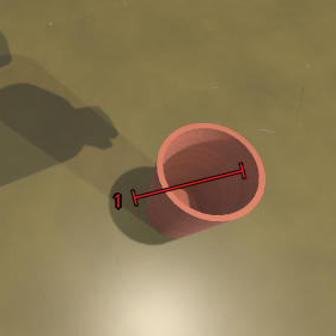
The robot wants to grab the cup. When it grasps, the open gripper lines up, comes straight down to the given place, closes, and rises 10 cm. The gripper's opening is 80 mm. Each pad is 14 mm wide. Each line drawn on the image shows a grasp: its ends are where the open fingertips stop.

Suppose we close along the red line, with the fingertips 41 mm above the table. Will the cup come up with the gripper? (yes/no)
yes
